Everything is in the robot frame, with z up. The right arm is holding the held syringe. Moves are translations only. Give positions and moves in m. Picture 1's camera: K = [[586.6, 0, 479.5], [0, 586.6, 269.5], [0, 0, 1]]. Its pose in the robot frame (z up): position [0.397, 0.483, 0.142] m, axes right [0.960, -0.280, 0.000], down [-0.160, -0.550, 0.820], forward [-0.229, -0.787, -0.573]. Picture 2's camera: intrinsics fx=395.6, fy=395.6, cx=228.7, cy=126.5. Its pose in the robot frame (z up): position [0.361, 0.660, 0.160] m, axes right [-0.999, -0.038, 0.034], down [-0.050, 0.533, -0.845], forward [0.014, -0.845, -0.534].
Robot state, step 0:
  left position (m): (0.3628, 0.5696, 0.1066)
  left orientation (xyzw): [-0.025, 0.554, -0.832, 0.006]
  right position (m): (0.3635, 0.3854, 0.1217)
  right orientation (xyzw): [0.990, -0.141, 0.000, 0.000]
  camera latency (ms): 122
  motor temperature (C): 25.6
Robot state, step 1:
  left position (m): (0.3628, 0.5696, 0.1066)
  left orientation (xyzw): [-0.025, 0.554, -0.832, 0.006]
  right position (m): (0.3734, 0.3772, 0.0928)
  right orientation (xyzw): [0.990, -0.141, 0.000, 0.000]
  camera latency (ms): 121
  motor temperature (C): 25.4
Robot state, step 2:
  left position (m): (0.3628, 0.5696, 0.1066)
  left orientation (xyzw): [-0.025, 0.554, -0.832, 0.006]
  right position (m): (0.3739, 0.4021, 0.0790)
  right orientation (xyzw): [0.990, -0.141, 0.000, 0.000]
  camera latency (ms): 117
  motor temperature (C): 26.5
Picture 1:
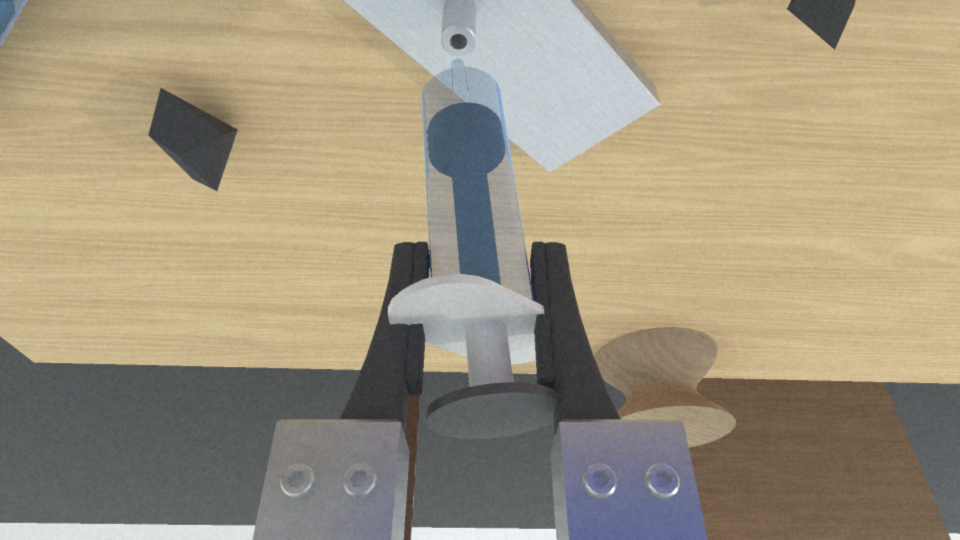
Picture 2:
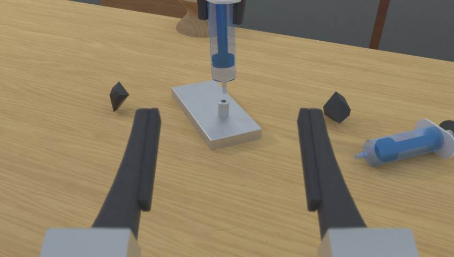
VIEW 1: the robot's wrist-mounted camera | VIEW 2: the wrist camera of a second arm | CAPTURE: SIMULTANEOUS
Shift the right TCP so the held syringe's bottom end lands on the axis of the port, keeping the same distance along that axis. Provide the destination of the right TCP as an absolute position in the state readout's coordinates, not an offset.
(0.3744, 0.4035, 0.0790)
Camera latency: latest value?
117 ms
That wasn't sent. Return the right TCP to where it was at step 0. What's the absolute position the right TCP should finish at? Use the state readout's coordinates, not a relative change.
(0.3635, 0.3854, 0.1217)
